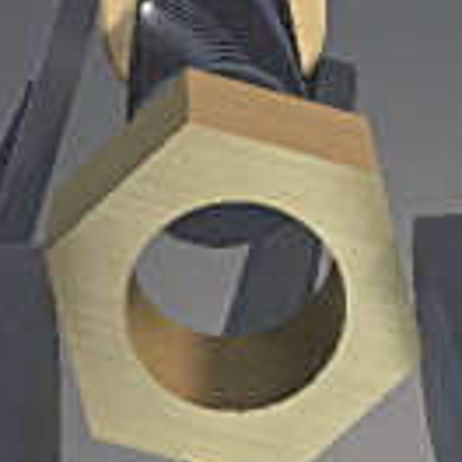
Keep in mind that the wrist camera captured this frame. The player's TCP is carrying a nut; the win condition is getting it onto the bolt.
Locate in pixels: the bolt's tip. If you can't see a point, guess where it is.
[220, 157]
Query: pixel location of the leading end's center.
[230, 238]
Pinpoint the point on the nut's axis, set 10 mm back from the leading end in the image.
[235, 305]
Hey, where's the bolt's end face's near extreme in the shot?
[214, 64]
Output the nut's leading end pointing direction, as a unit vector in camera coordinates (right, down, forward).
[-0.02, -0.16, 0.99]
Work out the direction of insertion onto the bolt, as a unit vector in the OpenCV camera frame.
[-0.02, -0.12, 0.99]
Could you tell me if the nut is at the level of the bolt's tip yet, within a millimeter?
Yes
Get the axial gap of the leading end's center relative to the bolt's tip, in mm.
0.6 mm
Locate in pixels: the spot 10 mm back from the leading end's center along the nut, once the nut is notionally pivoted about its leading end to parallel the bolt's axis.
[234, 298]
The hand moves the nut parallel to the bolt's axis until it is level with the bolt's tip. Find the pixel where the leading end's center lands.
[230, 235]
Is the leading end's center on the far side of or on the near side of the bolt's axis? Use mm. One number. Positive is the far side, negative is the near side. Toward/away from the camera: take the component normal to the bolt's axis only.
4.9
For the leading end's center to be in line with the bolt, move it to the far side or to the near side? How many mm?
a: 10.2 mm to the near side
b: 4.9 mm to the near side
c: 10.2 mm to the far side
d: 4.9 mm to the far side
b
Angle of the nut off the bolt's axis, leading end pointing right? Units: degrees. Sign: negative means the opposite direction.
0
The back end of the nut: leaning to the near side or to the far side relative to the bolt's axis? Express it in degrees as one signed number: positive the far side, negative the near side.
3
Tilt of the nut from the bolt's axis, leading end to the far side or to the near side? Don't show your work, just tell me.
Near side
